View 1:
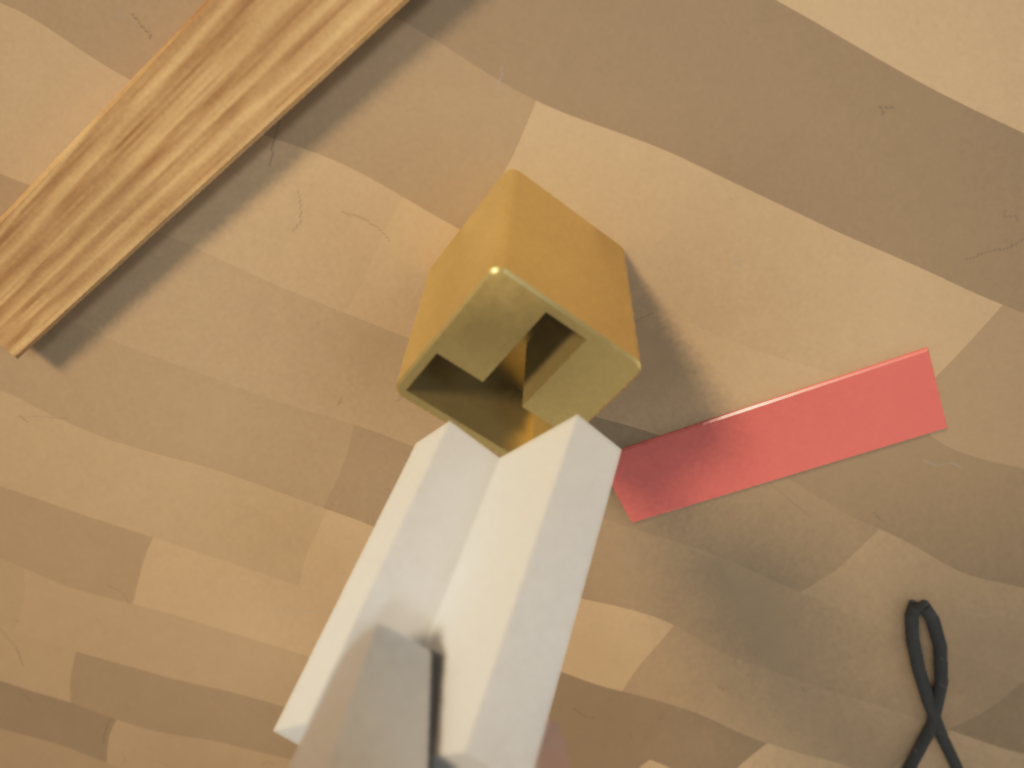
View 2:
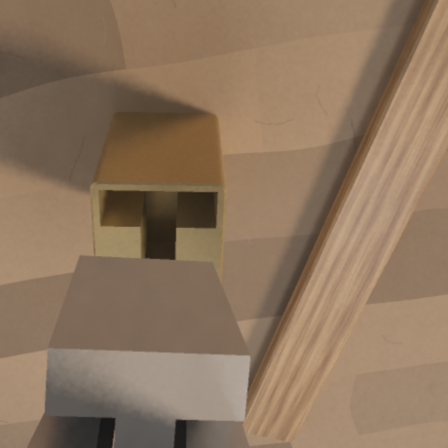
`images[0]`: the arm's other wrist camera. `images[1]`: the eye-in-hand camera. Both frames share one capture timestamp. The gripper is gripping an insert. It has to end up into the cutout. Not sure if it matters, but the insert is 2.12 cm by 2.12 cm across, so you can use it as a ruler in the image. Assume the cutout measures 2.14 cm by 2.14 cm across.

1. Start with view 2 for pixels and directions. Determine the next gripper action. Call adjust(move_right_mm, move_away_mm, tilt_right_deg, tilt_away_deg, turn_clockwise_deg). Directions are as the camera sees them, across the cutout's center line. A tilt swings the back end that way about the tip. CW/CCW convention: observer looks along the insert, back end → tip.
adjust(1.4, -3.3, -3, 19, -4)
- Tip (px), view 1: (537, 464)
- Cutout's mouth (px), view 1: (516, 380)
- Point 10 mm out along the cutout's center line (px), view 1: (512, 426)
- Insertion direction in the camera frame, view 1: [0.05, -0.56, 0.82]
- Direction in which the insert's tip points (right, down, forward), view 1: [0.30, -0.70, 0.65]
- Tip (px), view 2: (142, 322)
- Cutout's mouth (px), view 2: (158, 241)
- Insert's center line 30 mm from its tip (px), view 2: (143, 424)
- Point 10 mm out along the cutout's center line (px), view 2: (155, 273)
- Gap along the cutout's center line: 19 mm
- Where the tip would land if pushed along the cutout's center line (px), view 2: (149, 255)
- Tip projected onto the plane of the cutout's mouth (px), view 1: (540, 371)
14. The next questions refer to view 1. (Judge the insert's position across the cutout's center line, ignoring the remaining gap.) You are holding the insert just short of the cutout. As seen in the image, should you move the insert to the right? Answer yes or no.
No
